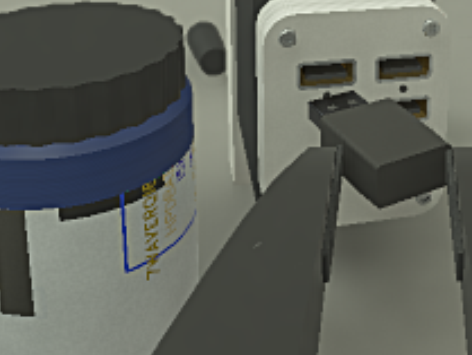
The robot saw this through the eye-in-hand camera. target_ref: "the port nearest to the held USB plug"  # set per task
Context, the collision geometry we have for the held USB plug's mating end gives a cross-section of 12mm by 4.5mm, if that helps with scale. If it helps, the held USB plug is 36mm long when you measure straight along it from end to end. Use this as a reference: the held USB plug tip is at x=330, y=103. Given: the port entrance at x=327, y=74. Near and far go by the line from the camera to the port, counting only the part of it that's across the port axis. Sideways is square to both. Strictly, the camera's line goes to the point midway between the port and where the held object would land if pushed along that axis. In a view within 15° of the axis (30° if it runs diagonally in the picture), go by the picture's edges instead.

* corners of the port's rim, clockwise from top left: x=300, y=66, x=353, y=61, x=353, y=82, x=300, y=86
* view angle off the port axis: 26°
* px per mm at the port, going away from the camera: 3.8
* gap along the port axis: 5 mm
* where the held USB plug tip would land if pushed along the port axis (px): x=326, y=95
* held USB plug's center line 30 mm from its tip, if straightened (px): x=359, y=168
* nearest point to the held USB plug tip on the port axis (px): x=331, y=82
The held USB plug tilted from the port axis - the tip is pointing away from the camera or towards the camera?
towards
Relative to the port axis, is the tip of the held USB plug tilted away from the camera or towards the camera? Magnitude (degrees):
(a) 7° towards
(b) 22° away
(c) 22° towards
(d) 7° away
a
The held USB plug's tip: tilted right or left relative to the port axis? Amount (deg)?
left, 15°
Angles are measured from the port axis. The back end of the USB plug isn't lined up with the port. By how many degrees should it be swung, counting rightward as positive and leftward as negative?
-15°
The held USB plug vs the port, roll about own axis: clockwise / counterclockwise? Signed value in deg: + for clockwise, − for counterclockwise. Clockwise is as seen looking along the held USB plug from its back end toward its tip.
-2
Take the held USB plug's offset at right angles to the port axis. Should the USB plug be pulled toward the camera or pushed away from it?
pulled
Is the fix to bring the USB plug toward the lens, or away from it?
Toward the lens, 5 mm.
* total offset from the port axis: 5 mm
